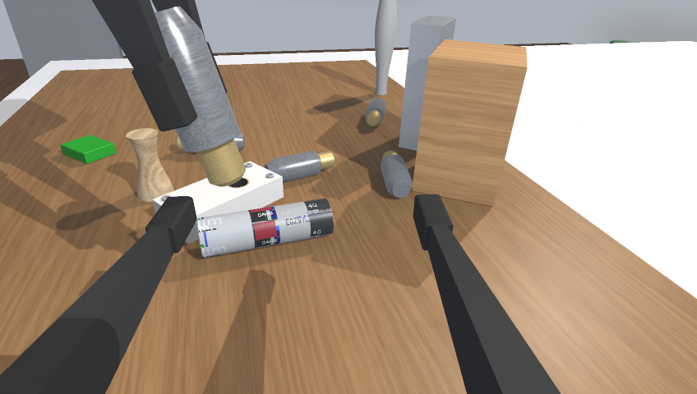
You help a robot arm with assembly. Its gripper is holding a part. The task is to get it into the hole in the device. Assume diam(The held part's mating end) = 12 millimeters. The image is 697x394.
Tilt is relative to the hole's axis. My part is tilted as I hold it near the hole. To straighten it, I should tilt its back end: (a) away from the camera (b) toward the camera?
b

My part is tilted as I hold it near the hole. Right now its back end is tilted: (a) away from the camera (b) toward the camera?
a

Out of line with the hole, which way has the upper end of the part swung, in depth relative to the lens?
Away from the lens

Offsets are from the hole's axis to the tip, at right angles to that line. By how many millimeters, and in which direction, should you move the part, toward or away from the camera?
114 mm away from the camera

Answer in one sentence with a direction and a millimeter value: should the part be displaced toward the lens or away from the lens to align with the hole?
It should be displaced 114 mm away from the lens.

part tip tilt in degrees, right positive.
14

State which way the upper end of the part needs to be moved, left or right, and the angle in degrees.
Right, 14 degrees

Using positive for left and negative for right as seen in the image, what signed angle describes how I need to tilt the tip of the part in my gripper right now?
14°
